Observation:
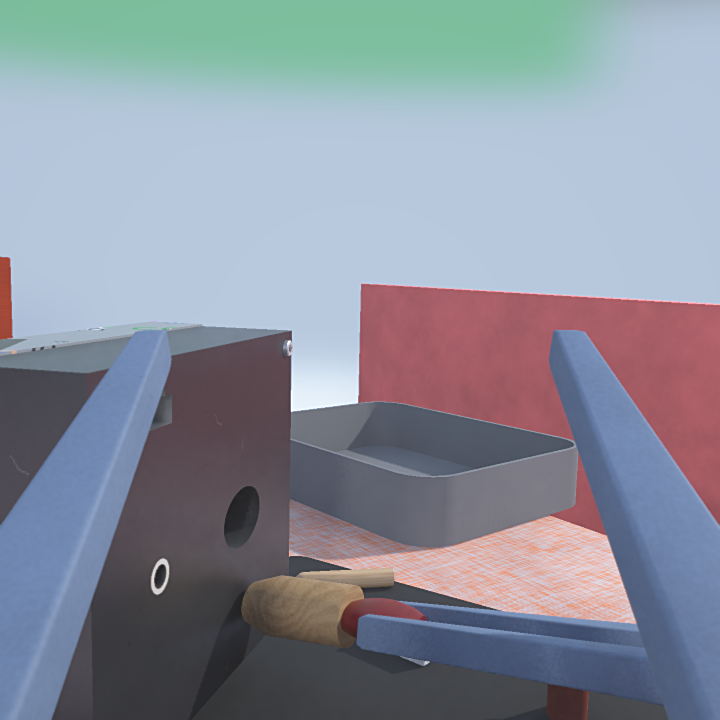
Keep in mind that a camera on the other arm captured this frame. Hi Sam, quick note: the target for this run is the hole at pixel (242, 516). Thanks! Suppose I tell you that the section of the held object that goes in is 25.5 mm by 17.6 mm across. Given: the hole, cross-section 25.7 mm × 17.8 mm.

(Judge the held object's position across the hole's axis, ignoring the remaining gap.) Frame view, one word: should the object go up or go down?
up
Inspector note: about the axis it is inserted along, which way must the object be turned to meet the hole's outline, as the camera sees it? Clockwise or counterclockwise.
counterclockwise
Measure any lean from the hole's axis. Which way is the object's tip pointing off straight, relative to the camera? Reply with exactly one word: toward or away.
away
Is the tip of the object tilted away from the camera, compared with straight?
Yes
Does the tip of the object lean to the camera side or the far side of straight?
It leans to the far side, by 2.6°.
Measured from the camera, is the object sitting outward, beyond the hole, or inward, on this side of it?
Outward
